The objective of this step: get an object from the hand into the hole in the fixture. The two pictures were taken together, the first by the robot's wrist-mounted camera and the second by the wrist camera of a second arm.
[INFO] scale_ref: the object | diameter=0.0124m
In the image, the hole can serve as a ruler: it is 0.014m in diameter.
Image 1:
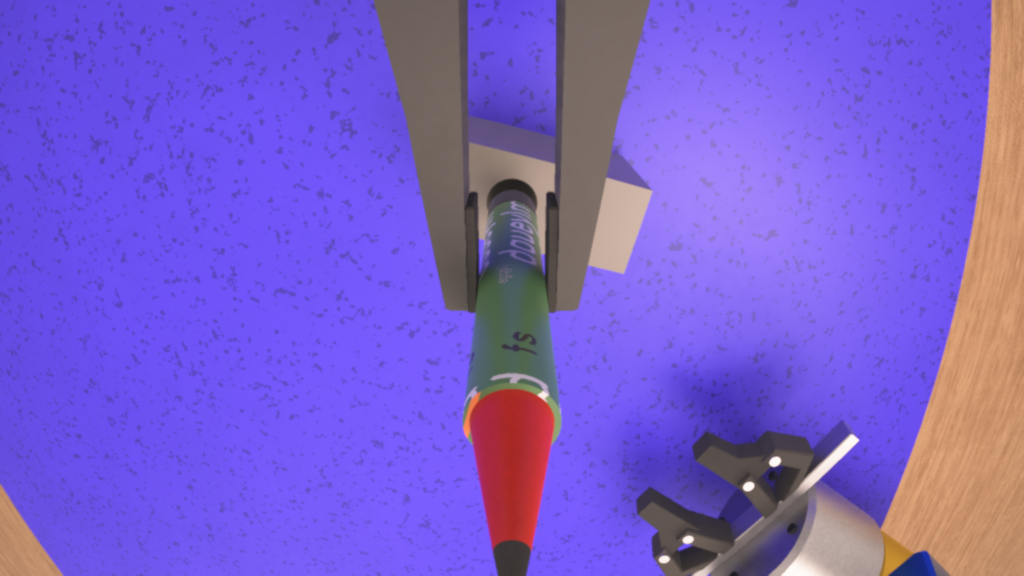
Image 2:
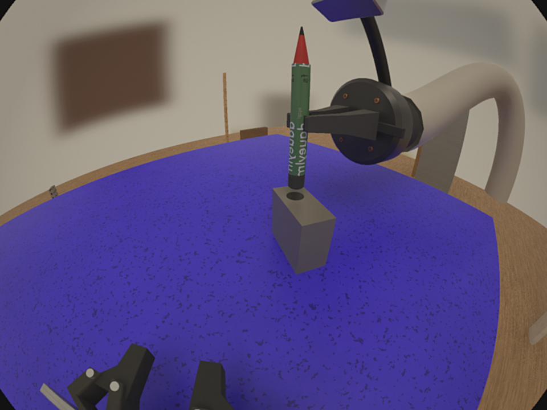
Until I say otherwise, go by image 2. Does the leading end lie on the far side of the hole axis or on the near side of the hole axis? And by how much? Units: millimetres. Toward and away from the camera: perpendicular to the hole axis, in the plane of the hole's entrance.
0.0 mm
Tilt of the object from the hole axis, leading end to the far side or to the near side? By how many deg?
0 deg
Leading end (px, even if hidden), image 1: (512,211)
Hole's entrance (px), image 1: (511,203)
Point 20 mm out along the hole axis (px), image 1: (512,226)
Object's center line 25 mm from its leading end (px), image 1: (512,245)
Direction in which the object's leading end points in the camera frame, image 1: [0.00, -0.42, 0.91]
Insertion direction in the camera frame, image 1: [0.00, -0.42, 0.91]
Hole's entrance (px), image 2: (295,195)
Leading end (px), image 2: (295,186)
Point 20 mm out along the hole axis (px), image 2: (296,172)
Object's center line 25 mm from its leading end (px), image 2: (297,154)
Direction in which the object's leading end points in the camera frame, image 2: [-0.01, 0.86, 0.51]
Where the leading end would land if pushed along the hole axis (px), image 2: (295,195)
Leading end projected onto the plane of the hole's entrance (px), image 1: (511,203)
